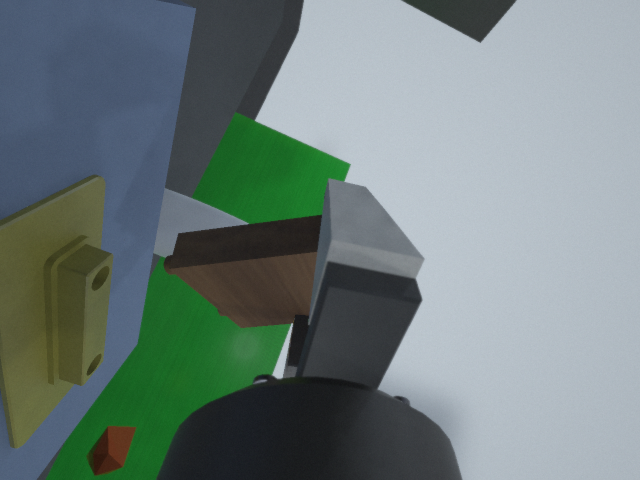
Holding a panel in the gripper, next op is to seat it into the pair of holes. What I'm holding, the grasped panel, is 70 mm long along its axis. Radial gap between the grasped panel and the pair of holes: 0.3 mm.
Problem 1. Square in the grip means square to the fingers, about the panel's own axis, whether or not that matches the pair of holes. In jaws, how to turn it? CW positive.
+26°

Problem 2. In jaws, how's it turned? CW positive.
-26°

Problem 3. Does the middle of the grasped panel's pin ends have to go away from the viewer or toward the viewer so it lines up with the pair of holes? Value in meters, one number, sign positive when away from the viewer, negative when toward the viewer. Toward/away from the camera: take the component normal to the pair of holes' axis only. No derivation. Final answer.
-0.021

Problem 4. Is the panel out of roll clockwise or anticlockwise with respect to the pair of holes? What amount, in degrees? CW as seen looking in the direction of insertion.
26° anticlockwise

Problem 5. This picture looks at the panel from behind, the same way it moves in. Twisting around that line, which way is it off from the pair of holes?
Counterclockwise.

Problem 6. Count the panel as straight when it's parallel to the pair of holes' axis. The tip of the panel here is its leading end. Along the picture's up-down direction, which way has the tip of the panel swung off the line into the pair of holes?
Downward

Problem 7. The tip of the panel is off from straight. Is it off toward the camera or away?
away
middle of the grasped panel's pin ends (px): (197, 289)
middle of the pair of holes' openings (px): (97, 325)
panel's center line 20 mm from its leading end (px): (246, 284)
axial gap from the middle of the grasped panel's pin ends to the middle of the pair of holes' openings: 0.019 m
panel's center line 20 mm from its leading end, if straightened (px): (246, 307)
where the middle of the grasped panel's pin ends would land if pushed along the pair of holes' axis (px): (150, 271)
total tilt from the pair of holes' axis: 33°
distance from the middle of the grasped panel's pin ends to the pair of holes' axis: 0.030 m
